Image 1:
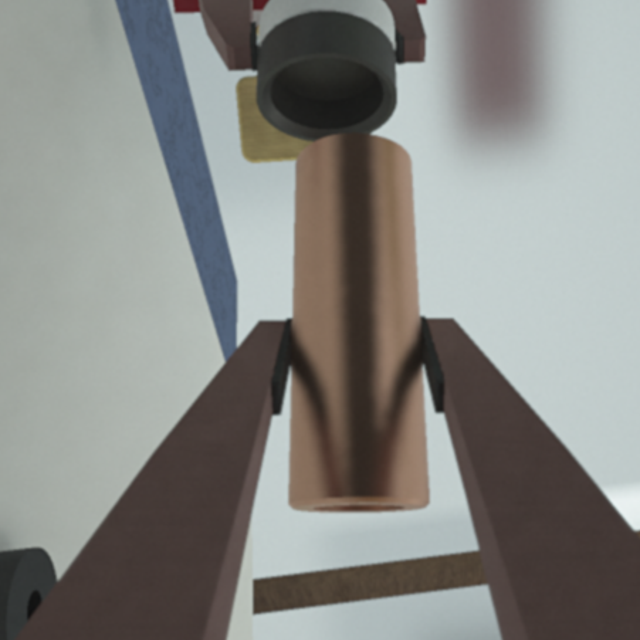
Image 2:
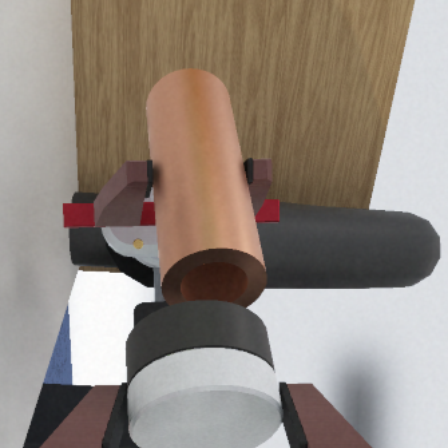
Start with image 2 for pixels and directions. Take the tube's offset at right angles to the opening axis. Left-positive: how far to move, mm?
6.6 mm
